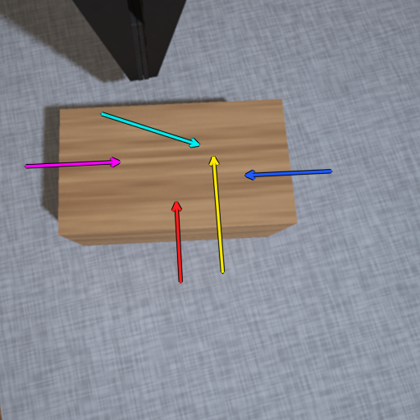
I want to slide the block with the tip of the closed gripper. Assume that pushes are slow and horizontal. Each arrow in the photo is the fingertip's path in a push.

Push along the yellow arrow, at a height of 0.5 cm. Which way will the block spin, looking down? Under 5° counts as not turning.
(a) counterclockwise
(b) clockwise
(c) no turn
a
